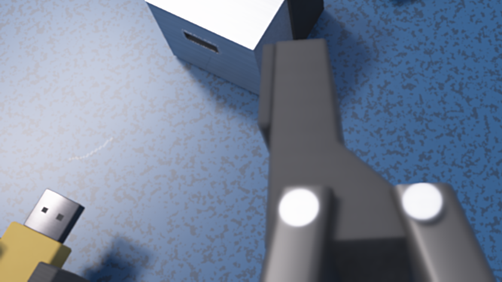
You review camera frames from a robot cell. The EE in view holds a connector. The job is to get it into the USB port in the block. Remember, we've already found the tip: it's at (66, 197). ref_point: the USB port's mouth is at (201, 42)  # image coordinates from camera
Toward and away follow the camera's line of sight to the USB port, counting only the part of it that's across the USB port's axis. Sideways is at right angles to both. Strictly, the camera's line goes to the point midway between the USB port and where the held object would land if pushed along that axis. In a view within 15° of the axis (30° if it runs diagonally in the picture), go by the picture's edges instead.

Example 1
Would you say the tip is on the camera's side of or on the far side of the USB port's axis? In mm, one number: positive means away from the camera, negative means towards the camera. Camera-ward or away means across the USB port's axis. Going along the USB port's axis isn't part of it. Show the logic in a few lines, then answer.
Tip at (66, 197), USB port at (201, 42)
Gap along the axis ≈ 62.5 mm
Pushed straight in, it lands at (178, 32)
Its miss has a component of 3.7 px away from the camera
Scale that way ≈ 0.92 px/mm
Offset = 3.7 / 0.92 = 4.0 mm
So: 4.0
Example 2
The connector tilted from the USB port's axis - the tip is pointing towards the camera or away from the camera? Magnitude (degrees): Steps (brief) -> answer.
If it were straight, the connector would be seen about 87° from end-on
It's seen about 88° from end-on
Its rear end leans 88 - 87 = 1° away from the camera, so its tip points towards the camera
So: towards, 1 deg
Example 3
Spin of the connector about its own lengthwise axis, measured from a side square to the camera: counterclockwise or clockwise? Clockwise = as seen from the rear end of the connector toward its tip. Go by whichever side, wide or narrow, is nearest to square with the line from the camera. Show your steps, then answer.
Across its tip, its midline runs from (49, 189) to (83, 206)
Square to the camera, that would run from (47, 188) to (84, 207)
So it's rolled about 26° counterclockwise
So: counterclockwise
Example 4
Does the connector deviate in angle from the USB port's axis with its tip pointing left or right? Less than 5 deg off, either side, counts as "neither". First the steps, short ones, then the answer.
Tip at (66, 197)
20 mm back along its center line: (27, 260)
If it were straight, that would be at (24, 259)
The difference has a component of 2.7 px right
At about 3.6 px/mm, that's 2.7 / 3.6 = 0.8 mm
Its rear end leans asin(0.8 / 20) = 2° that way, so its tip points left
So: neither
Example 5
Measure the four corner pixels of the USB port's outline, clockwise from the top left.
(183, 31), (216, 46), (219, 53), (186, 38)
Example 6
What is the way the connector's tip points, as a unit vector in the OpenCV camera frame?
[0.41, -0.84, 0.36]
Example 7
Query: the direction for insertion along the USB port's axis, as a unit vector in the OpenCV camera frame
[0.44, -0.82, 0.37]
